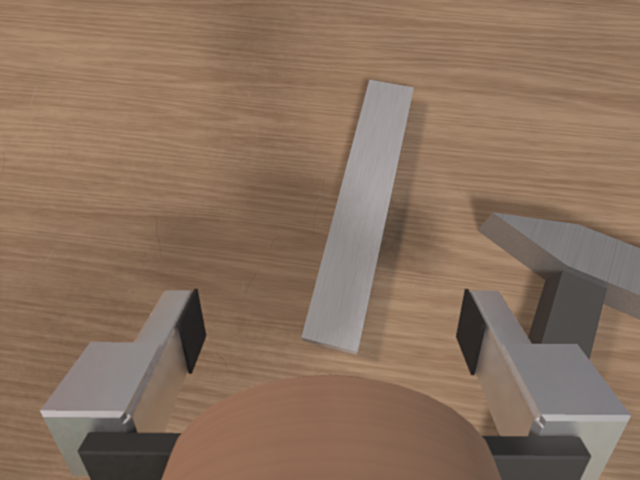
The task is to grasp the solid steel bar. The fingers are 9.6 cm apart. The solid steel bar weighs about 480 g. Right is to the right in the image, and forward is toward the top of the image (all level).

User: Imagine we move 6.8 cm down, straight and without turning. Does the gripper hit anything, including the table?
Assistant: Yes
